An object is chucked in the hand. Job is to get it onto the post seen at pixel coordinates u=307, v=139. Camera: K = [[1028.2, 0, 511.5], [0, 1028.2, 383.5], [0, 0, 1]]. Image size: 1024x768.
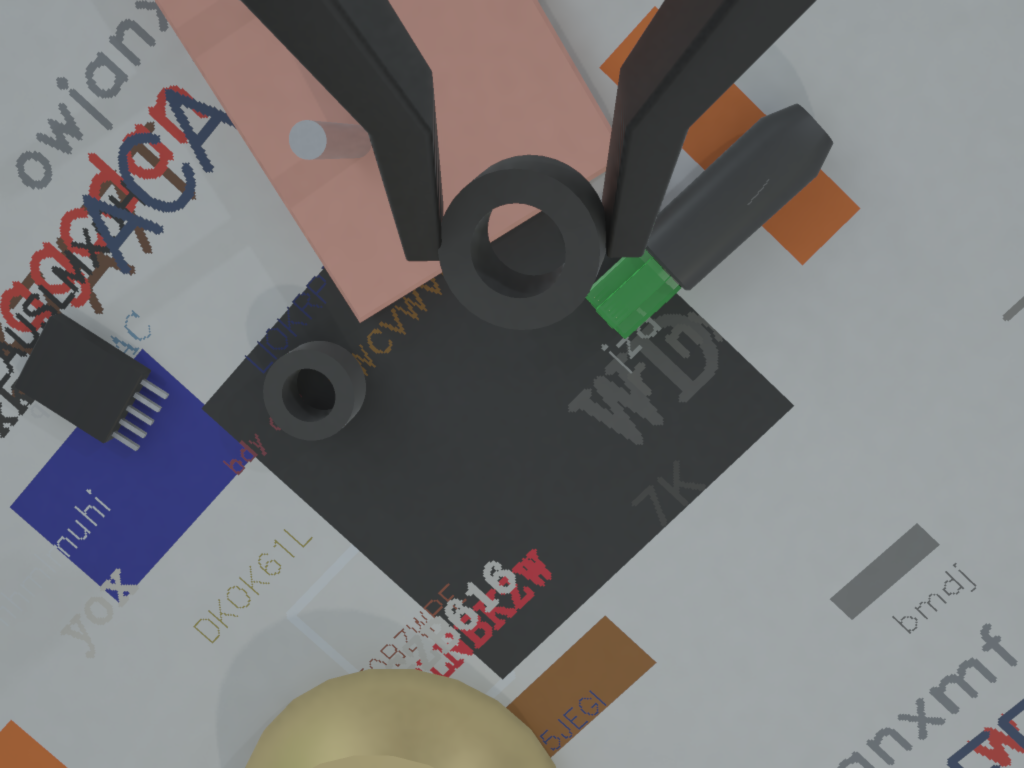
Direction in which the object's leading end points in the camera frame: [0.18, -0.37, 0.91]

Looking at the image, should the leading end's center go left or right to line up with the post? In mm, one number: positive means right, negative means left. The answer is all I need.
-40
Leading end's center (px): (532, 231)
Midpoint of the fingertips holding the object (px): (523, 227)
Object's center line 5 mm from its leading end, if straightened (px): (528, 234)

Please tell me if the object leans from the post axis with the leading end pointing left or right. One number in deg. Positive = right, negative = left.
5

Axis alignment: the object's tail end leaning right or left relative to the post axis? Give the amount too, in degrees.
5° left

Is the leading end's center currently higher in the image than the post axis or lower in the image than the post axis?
Lower

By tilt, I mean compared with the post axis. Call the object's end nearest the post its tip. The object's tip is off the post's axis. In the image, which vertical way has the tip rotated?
Up

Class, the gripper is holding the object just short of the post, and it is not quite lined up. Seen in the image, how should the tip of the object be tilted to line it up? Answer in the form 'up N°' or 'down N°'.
down 9°
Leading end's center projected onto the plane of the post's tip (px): (552, 212)
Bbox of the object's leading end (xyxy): [457, 154, 607, 304]
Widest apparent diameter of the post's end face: 40 px
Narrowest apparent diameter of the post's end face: 37 px
